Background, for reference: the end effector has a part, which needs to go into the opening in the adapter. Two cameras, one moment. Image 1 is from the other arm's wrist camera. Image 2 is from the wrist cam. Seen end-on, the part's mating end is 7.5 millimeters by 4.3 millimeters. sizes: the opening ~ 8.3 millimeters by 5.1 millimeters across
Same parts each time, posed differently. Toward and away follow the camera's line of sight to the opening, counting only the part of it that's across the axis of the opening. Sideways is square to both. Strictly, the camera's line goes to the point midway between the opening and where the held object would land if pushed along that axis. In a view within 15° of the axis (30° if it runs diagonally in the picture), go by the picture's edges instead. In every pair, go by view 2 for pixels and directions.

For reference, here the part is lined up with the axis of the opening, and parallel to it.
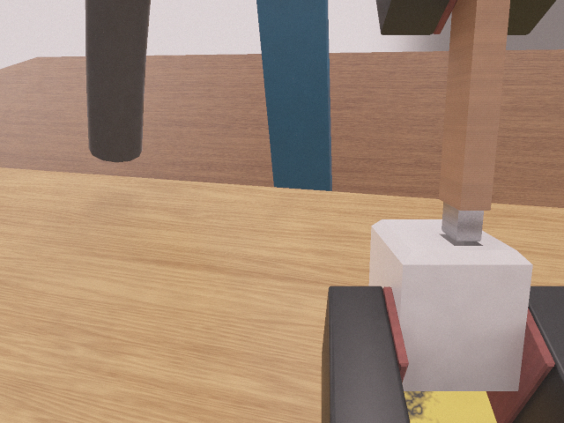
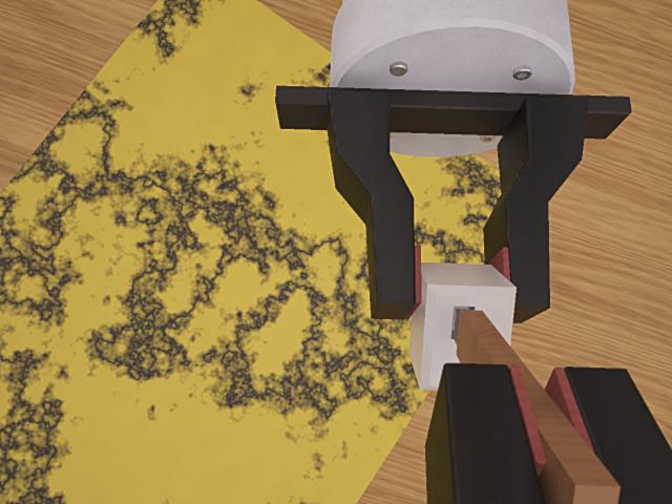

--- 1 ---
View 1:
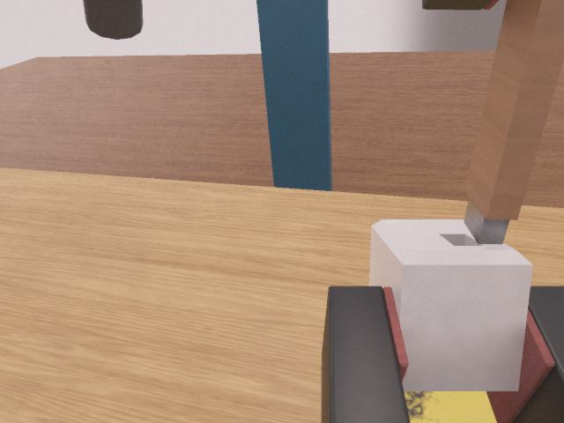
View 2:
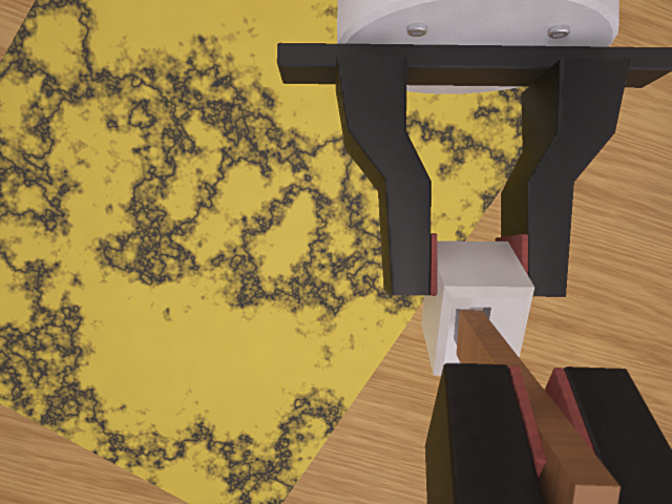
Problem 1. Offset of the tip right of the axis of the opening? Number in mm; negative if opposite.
-3.5
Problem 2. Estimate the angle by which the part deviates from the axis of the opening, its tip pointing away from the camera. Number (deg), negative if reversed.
15
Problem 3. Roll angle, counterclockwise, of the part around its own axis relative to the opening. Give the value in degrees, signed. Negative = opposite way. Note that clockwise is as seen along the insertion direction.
-1
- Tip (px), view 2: [463, 323]
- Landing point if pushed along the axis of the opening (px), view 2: [462, 320]

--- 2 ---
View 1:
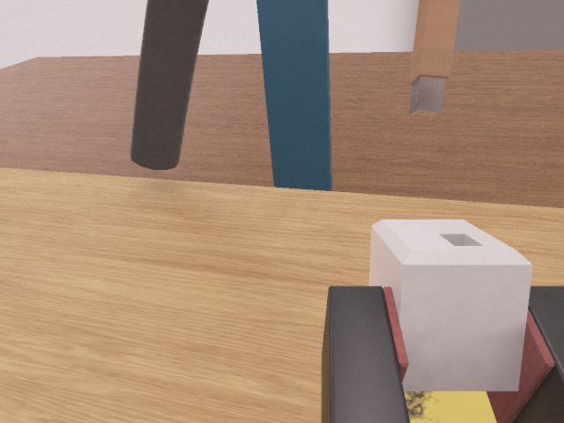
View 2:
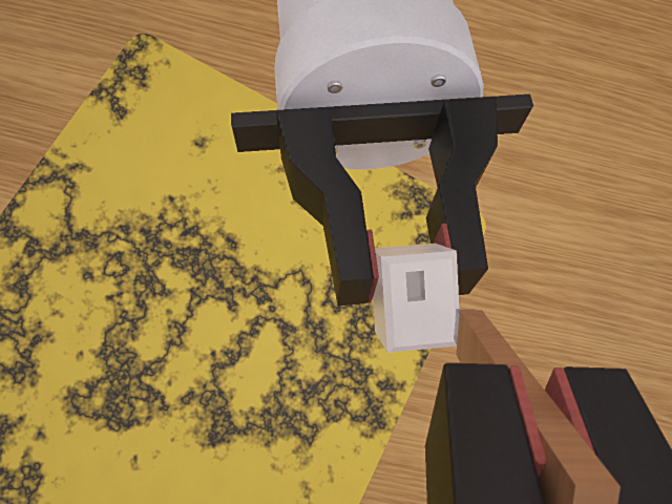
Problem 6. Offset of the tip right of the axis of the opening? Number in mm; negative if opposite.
6.6
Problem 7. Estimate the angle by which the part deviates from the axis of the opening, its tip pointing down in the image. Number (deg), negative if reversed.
-6
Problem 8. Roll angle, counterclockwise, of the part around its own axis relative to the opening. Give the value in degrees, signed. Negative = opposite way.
-6
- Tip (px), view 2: [463, 323]
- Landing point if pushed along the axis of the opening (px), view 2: [438, 304]

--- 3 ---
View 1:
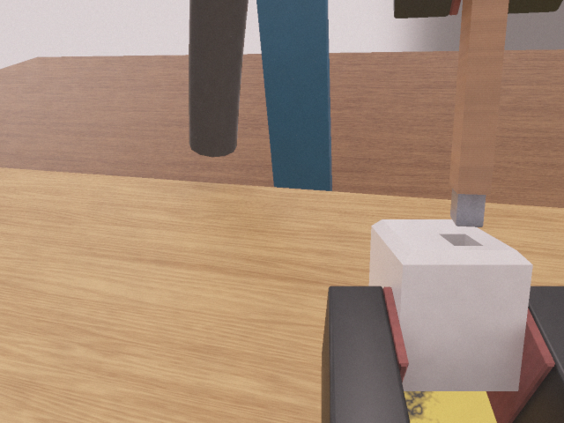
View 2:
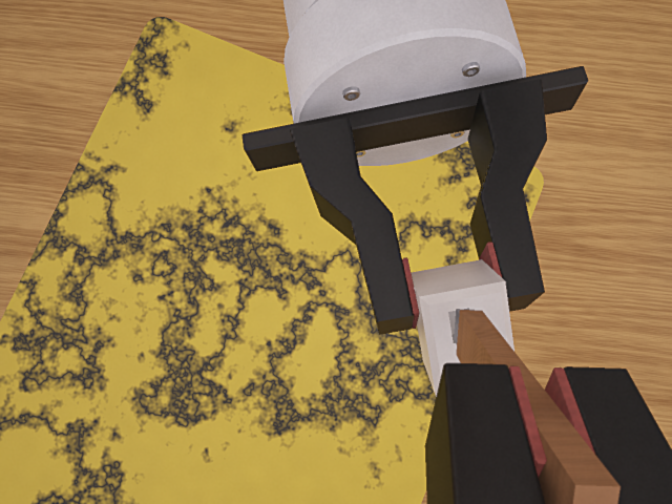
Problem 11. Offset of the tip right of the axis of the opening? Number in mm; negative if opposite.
-0.3
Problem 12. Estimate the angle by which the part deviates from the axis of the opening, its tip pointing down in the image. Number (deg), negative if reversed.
0
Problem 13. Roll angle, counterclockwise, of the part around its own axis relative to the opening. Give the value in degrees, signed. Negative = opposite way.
-13
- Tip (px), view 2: [463, 323]
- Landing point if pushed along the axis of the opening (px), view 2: [460, 318]

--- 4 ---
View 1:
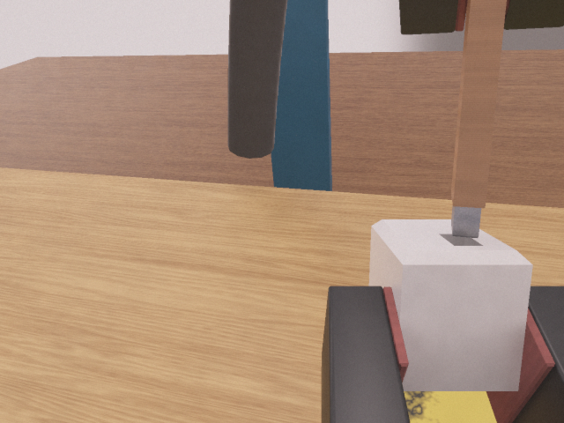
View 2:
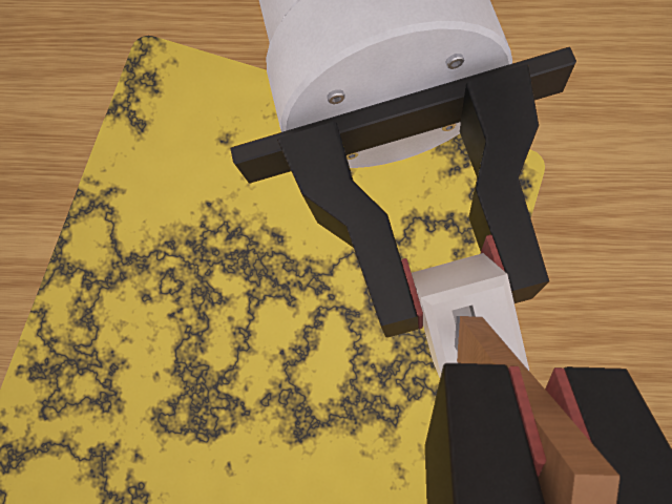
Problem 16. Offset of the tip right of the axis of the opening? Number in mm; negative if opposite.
-0.7
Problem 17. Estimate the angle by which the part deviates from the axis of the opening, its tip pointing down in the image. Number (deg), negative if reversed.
3
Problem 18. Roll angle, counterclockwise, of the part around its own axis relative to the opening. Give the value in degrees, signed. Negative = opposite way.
-18
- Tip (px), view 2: [464, 331]
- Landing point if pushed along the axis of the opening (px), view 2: [463, 329]
